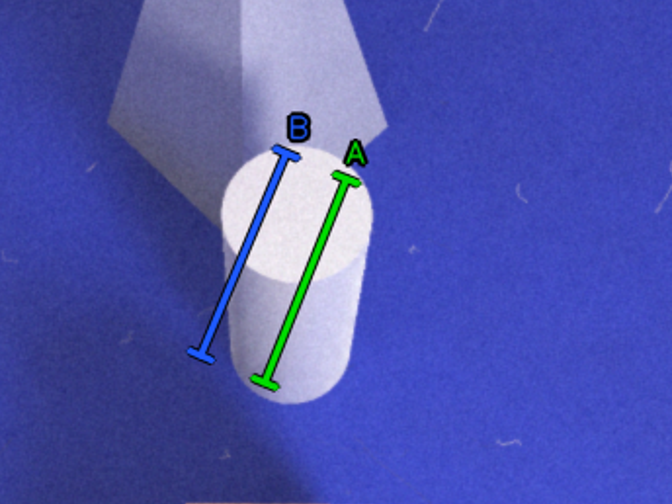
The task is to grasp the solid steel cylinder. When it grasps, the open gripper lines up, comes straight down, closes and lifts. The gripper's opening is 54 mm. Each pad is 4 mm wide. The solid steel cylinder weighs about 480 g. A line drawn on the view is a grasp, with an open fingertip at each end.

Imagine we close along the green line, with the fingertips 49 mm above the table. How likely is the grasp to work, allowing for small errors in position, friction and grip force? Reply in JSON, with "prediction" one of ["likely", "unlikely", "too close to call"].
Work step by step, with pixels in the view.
Open fingertips: (264, 382) and (346, 178)
Way in: clear.
The fingers overlap it by 32 mm from their tips.
Width at the pads: 30 mm
Once gripped, the pads press on it about 5° from head-on.
Weight: about 480 g
Center of mass: (293, 287), 3 mm horizontally from the middle of where it's gripped
The pads can hold that.
Answer: {"prediction": "likely"}
